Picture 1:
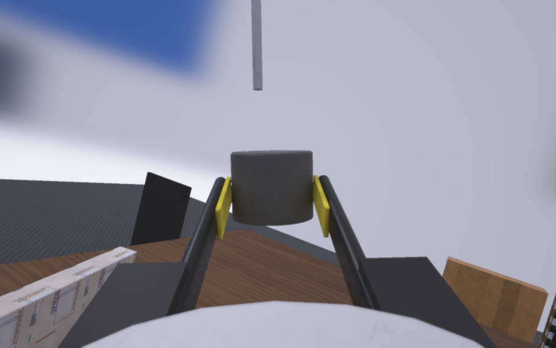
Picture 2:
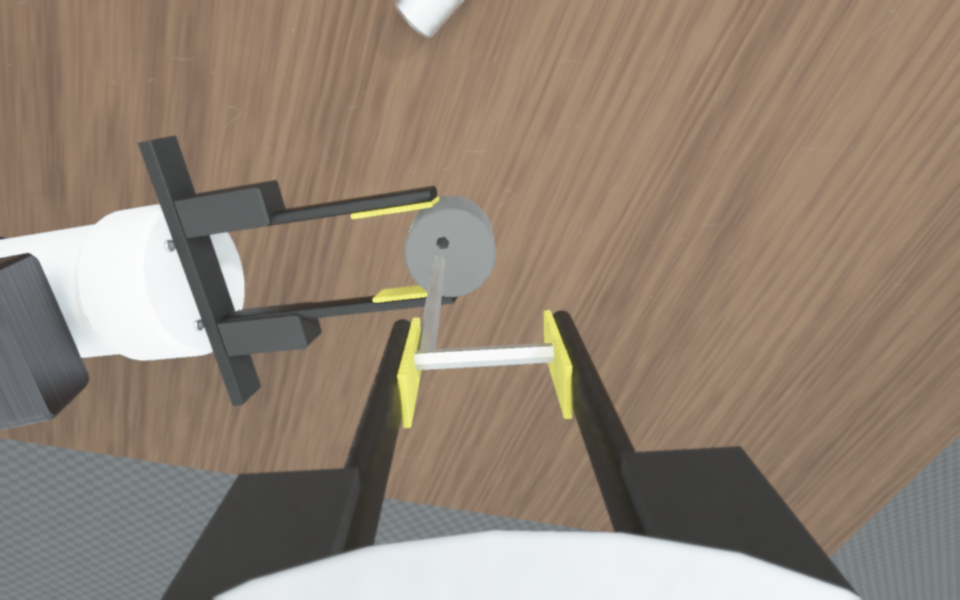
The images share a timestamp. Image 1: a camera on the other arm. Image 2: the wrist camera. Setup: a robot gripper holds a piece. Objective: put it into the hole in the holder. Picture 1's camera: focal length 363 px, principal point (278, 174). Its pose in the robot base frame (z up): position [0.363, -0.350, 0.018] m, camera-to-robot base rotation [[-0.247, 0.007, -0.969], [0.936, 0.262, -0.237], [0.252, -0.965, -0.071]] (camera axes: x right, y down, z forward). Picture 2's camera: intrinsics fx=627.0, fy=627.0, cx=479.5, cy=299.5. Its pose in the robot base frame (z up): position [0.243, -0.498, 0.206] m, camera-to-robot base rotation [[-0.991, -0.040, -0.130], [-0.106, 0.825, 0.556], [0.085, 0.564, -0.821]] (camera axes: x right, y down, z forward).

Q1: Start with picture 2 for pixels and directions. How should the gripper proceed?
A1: Twist the piece 8° counterclockwise, as seen from its tail end. Then slide it straight in.
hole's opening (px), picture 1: (260, 151)
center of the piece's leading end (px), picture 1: (257, 90)
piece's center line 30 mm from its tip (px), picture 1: (256, 8)
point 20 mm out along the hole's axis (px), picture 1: (259, 99)
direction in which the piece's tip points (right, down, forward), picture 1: [0.02, 1.00, 0.09]
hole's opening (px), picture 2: (442, 243)
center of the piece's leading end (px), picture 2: (439, 260)
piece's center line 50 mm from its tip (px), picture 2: (431, 317)
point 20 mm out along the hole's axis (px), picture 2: (440, 258)
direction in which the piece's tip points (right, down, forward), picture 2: [-0.02, -0.33, 0.94]
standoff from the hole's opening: 23 mm
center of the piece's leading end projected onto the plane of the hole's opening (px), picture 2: (441, 242)
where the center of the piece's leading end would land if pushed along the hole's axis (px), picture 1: (259, 151)
